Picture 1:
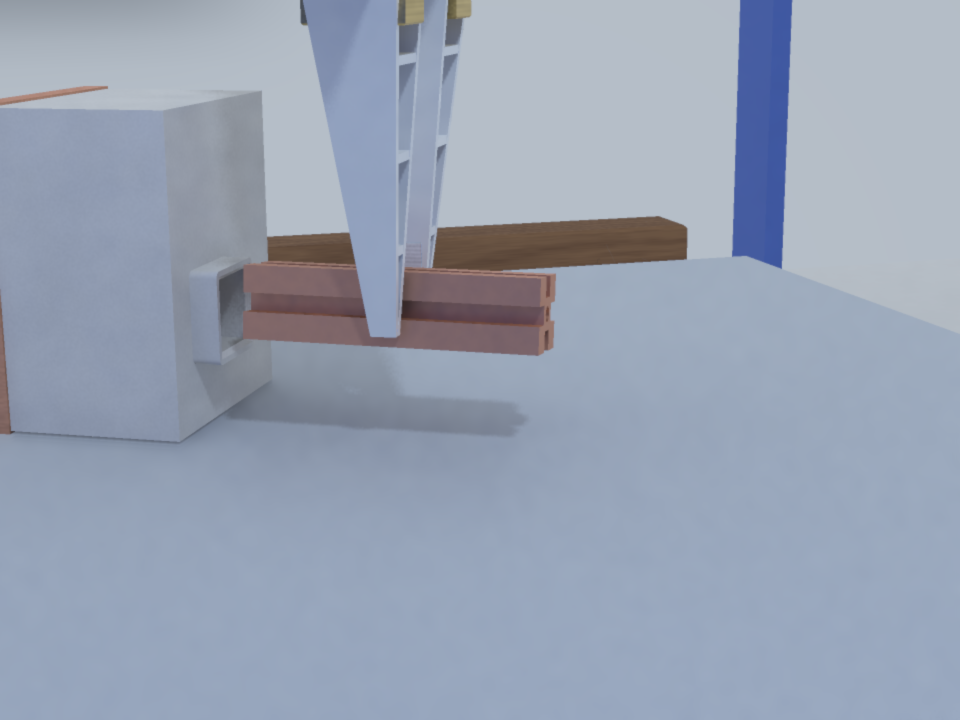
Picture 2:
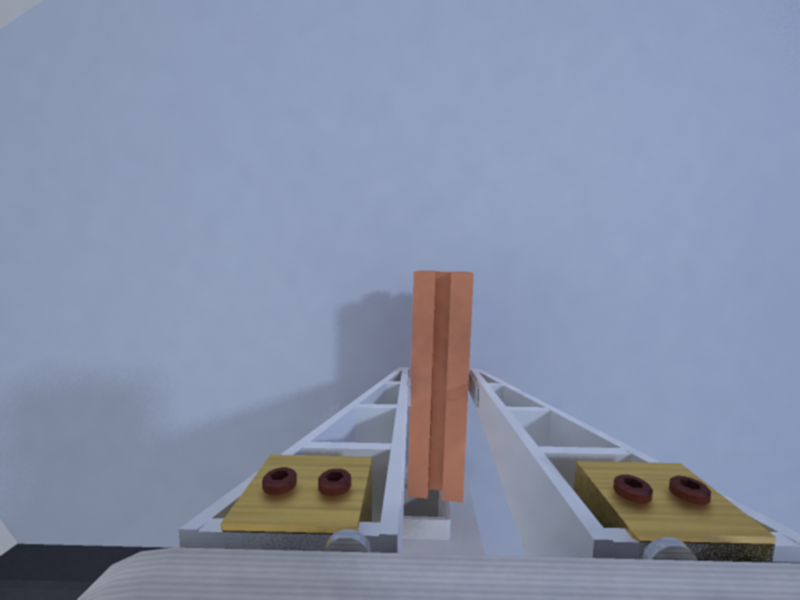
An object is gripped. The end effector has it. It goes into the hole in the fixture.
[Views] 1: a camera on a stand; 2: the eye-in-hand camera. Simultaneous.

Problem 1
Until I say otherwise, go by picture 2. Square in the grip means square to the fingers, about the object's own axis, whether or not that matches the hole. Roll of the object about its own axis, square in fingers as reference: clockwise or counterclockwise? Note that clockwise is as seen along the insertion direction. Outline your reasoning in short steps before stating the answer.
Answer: Across its tip, its midline runs from x=410, y=480 to x=462, y=485
Square in the fingers, that would run from x=410, y=482 to x=462, y=483
So it's rolled about 7° clockwise
Answer: clockwise

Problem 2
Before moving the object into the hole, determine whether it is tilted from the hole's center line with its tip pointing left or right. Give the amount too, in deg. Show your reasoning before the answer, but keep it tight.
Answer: Tip at x=436, y=482
50 mm back along its center line: x=441, y=356
If it were straight, that would be at x=440, y=356
The difference has a component of 1.0 px right
At about 2.71 px/mm, that's 1.0 / 2.71 = 0.4 mm
Its back end leans asin(0.4 / 50) = 0° that way
Answer: 0 deg

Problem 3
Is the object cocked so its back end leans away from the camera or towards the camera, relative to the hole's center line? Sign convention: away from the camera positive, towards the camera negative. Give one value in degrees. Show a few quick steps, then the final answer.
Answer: If it were straight, the object would be seen about 57° from end-on
It's seen about 58° from end-on
Its back end leans 58 - 57 = 1° away from the camera, so its tip points towards the camera
Answer: 1

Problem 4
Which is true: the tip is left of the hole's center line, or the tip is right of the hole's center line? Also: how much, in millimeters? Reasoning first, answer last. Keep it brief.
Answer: Tip at x=436, y=482, hole at x=415, y=496
Gap along the axis ≈ 9.4 mm
Pushed straight in, it lands at x=435, y=505
Its miss has a component of 20.4 px right
Scale that way ≈ 2.53 px/mm
Offset = 20.4 / 2.53 = 8.1 mm
Answer: right, 8.1 mm

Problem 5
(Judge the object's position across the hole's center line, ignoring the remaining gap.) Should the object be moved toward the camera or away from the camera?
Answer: away from the camera

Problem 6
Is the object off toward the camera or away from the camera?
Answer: toward the camera

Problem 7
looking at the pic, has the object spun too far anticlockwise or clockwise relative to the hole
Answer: clockwise

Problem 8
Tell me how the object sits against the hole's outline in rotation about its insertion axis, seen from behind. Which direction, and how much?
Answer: Clockwise, 7 degrees

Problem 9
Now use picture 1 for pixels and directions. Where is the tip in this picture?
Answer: x=256, y=299

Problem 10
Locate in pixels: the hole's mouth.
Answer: x=236, y=310

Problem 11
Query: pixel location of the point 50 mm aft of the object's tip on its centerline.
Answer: x=432, y=308

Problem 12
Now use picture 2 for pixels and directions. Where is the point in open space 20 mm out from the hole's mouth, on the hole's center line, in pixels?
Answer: x=416, y=449

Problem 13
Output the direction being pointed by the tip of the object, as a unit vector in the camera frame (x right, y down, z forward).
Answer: [-0.03, 0.99, 0.11]

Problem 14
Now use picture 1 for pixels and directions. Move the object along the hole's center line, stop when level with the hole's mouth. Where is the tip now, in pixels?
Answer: x=224, y=297
